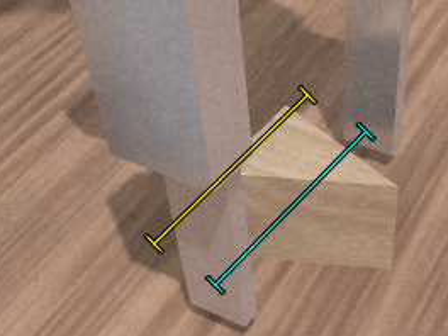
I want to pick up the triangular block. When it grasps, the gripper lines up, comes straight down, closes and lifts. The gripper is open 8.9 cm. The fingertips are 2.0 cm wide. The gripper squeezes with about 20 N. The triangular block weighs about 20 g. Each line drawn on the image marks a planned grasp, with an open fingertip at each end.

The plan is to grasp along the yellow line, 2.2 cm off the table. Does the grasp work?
Yes
